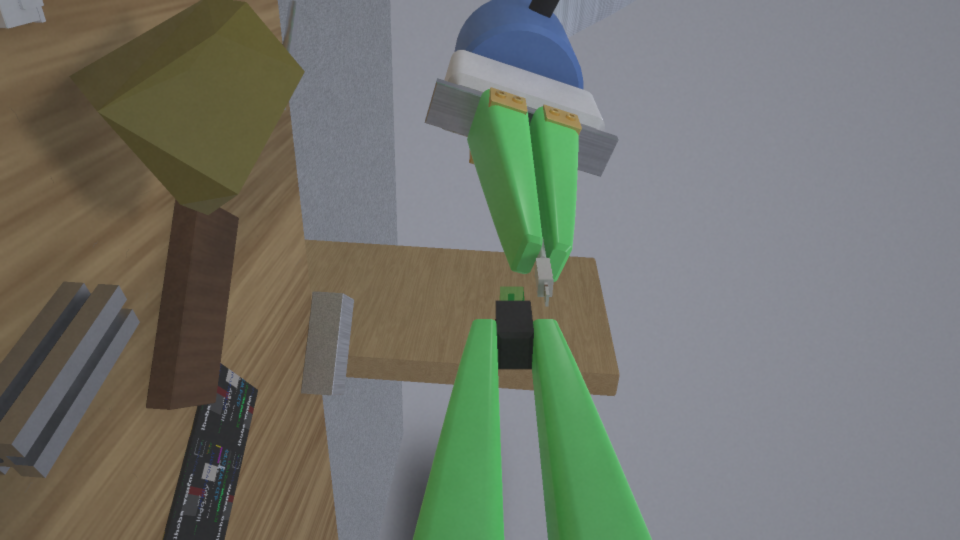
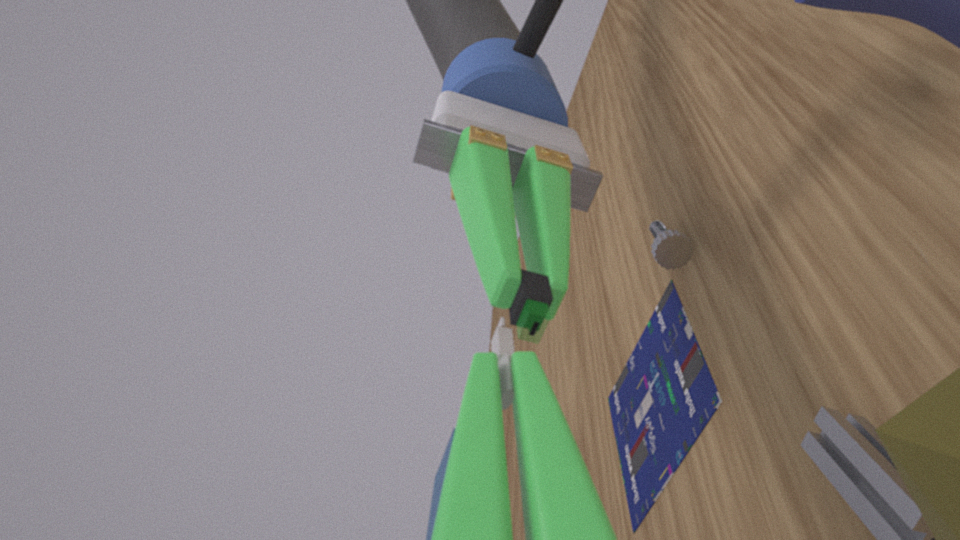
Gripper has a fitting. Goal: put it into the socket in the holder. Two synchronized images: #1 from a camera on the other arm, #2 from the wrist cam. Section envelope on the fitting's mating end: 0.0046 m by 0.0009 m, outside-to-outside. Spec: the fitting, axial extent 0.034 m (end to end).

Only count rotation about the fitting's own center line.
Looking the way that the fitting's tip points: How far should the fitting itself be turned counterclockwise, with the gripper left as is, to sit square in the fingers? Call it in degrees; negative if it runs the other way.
17

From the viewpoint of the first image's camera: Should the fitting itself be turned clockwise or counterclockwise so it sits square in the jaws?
clockwise

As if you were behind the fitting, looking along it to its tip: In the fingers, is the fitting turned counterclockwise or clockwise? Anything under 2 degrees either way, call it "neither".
clockwise
